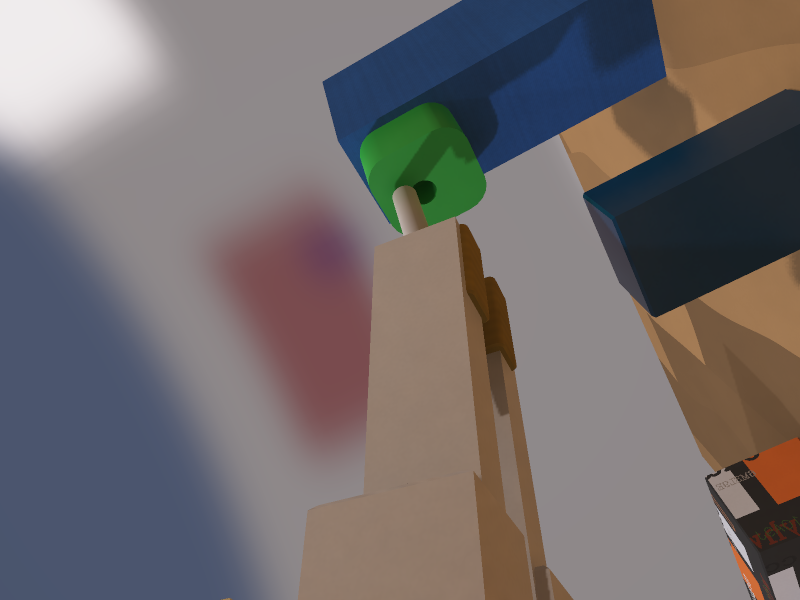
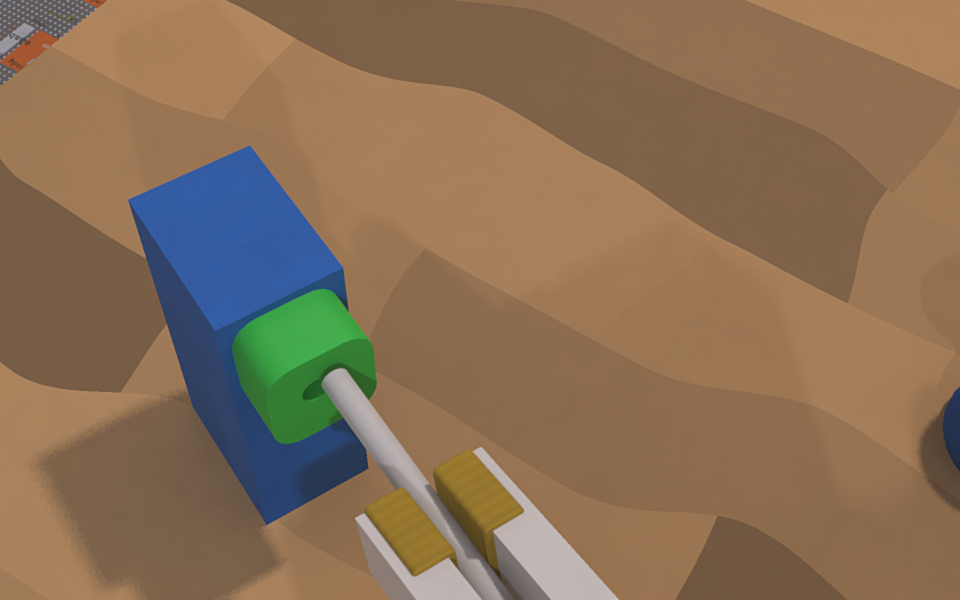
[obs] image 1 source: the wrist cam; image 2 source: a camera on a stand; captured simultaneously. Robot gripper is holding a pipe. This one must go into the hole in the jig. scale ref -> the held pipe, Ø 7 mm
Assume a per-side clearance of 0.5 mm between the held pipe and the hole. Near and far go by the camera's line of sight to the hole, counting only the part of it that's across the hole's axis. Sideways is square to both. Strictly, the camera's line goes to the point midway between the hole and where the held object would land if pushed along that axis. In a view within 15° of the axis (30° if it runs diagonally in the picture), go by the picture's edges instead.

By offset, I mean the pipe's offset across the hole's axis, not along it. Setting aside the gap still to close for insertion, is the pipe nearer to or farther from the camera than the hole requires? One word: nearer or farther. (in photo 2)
nearer

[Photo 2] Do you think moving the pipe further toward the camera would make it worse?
Yes

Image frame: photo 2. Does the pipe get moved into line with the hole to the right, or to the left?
left

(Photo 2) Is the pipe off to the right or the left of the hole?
It's off to the right.

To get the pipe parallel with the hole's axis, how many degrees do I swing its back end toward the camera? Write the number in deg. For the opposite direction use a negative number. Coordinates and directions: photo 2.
-2

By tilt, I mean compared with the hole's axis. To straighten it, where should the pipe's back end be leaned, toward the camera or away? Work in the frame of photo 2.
It should be leaned away from the camera.
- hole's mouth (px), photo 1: (423, 192)
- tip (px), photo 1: (404, 196)
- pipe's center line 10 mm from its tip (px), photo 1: (410, 215)
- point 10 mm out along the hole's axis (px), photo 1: (431, 210)
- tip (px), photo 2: (334, 379)
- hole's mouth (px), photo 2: (316, 389)
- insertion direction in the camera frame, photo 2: [-0.55, -0.67, 0.50]
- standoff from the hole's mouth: 2.9 mm
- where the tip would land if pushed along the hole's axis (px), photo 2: (328, 370)
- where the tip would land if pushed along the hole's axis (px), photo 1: (402, 191)
